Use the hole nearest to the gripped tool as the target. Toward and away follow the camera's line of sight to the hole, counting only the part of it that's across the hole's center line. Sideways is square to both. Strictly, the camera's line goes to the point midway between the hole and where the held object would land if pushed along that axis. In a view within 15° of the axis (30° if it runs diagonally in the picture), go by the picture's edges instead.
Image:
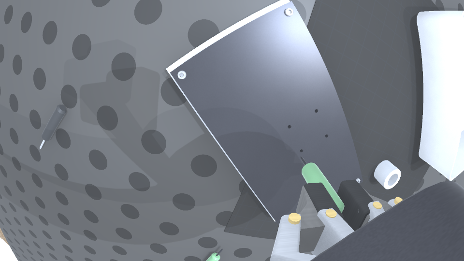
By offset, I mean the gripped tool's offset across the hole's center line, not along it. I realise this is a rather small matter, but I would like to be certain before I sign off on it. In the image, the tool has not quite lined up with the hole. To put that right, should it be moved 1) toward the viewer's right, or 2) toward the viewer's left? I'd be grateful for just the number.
1

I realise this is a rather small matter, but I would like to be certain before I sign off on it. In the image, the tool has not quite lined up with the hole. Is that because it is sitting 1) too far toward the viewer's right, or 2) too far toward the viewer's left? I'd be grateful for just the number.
2

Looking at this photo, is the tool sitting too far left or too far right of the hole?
It's sitting too far left.
